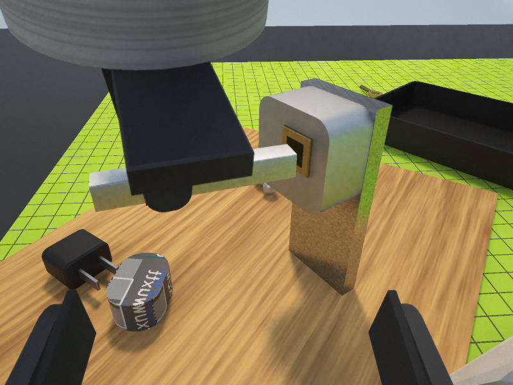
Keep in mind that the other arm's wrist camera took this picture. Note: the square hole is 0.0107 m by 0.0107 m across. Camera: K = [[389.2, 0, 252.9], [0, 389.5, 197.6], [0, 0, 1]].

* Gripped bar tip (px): (290,160)
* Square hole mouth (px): (294,151)
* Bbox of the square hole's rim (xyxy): [285, 135, 303, 168]
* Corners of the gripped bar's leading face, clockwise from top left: (286,143), (297,154), (295,178), (285,166)
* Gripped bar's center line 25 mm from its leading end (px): (227,170)
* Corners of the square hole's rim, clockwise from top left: (286,135), (303,144), (301,168), (285,158)
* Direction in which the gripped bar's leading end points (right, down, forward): [0.95, -0.17, 0.27]
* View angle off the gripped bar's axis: 68 degrees
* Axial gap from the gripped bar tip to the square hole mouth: 11 mm
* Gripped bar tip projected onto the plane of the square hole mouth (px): (312,153)
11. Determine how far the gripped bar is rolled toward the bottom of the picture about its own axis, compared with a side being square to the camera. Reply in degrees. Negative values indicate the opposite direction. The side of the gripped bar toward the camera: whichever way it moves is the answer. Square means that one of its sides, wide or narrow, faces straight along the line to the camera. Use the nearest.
29
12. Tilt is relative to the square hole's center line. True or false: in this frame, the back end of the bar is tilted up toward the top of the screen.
True
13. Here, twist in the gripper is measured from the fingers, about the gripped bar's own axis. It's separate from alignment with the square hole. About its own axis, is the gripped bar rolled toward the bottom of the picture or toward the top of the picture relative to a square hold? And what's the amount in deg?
15 degrees up
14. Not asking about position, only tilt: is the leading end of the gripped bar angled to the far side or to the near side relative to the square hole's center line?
Near side
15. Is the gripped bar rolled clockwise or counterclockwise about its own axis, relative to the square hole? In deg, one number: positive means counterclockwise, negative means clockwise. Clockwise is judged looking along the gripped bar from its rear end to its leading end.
1
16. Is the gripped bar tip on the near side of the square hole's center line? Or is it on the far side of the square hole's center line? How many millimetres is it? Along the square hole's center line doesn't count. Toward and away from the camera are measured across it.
11 mm to the near side
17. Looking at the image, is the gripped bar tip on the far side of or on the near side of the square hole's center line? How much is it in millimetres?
11 mm to the near side
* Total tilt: 17 degrees
